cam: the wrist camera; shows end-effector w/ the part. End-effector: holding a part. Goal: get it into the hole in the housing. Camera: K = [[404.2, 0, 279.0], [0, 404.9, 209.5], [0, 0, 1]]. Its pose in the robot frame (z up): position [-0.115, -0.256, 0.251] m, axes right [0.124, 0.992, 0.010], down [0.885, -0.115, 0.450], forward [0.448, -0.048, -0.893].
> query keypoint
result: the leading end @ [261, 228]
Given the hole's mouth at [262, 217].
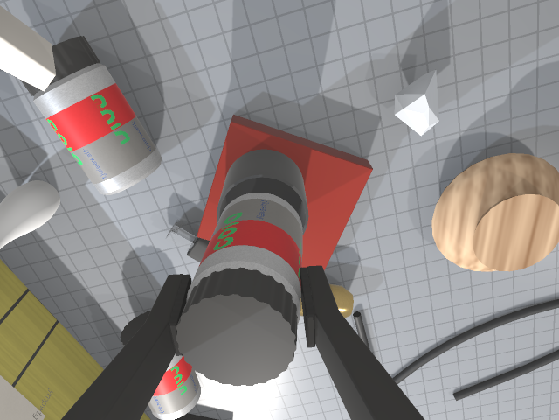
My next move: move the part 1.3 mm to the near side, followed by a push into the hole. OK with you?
No. That move goes the wrong way. Swing the part's tail end 4° right, pivoting on its leading end. Move the part 1.3 mm to the far side. Then guide it straight in.
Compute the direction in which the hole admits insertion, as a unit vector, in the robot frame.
[0.00, 0.00, -1.00]
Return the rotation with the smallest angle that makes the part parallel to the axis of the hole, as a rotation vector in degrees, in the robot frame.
[-4, 1, 0]
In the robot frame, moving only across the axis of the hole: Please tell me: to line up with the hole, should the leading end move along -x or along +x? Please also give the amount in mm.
1.4 mm +x
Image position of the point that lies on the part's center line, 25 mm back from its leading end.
[253, 262]
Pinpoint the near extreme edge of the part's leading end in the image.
[263, 195]
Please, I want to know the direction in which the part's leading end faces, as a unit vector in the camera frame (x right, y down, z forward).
[0.07, -0.44, 0.90]
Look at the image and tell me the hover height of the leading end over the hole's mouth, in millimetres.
12.8
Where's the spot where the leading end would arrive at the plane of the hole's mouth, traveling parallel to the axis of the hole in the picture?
[261, 214]
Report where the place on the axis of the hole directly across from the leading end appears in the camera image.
[261, 231]
